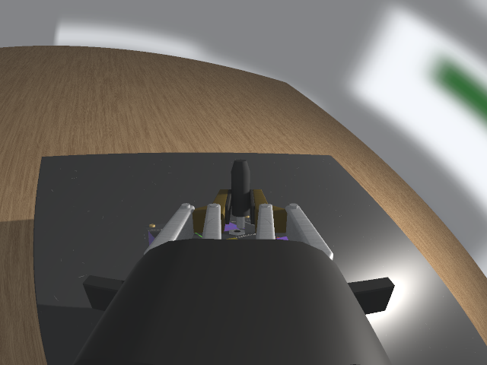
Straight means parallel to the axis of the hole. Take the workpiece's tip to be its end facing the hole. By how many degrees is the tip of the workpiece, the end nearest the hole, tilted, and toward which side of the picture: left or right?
2° to the right
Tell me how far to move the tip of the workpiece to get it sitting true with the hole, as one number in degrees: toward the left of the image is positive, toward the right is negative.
2°
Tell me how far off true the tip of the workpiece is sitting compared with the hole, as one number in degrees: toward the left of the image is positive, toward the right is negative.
-2°
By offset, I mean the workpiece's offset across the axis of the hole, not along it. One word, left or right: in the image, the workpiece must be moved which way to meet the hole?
left
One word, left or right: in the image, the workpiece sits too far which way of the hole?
right
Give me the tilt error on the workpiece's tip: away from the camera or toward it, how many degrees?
Away from the camera, 11°
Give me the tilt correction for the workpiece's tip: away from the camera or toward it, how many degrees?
Toward the camera, 11°
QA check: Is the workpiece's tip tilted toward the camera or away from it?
The tip is tilted 11° away from the camera.
